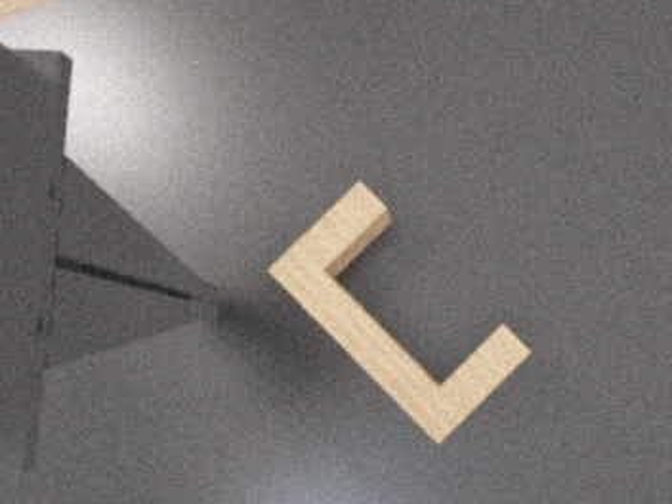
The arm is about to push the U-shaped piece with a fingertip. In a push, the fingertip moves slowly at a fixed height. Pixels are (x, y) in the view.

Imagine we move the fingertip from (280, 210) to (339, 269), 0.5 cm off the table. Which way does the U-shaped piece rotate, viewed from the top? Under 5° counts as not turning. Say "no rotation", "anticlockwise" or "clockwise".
no rotation
